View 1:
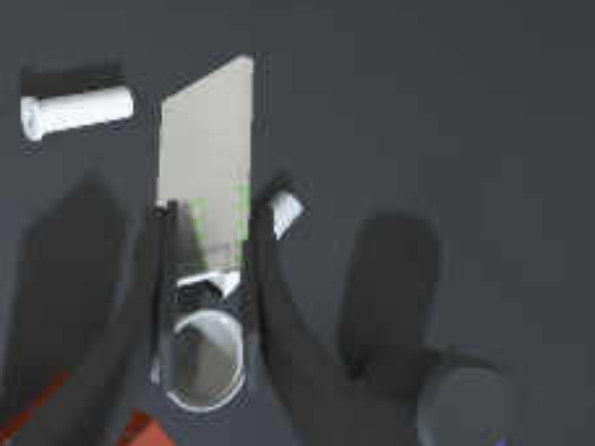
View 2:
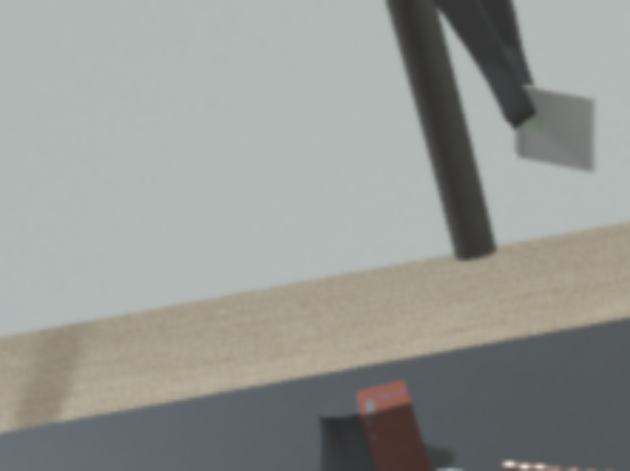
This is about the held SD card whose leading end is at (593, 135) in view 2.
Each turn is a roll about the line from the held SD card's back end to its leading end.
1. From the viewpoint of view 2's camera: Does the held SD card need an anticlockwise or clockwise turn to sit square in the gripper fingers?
Clockwise
